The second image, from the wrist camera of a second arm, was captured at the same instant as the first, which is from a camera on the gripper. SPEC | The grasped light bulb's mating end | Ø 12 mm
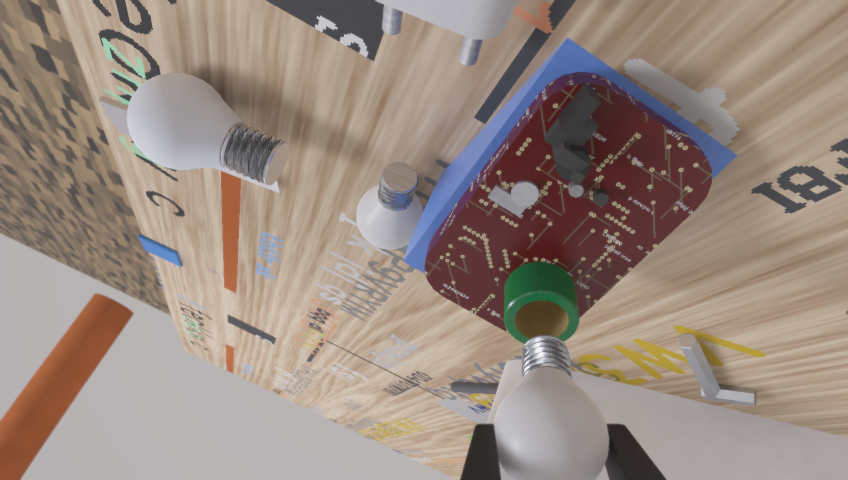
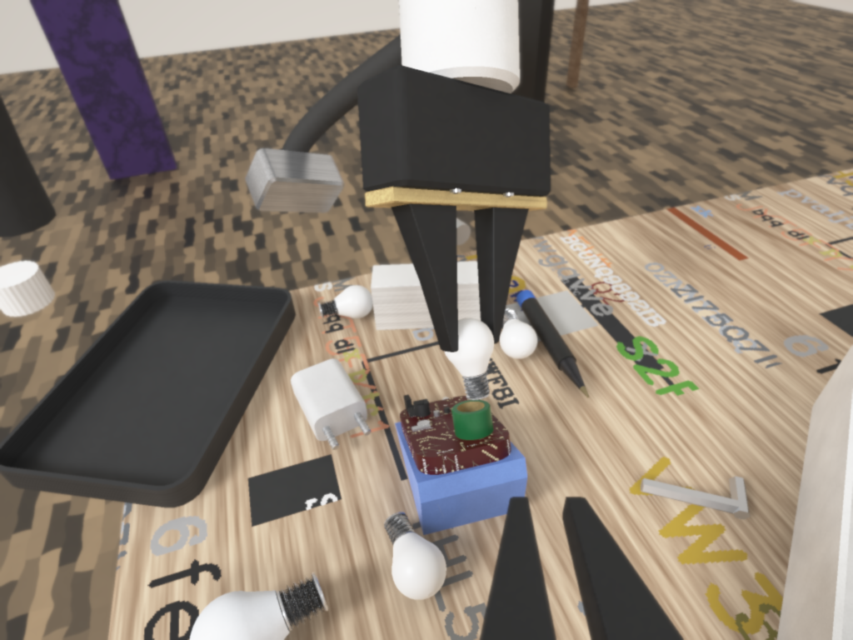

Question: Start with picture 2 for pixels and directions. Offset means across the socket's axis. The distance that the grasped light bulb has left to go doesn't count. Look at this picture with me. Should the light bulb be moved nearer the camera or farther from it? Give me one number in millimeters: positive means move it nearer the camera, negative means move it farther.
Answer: -2.7 mm
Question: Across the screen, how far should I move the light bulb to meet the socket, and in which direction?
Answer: 4.5 mm to the left
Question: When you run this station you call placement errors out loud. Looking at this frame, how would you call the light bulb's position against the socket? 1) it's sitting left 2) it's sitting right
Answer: 2
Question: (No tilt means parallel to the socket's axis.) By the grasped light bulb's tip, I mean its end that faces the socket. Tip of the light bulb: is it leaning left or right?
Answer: Right.
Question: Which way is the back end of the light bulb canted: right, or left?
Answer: It's canted left.
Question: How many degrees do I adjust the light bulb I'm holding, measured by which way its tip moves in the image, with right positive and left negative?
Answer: -3°
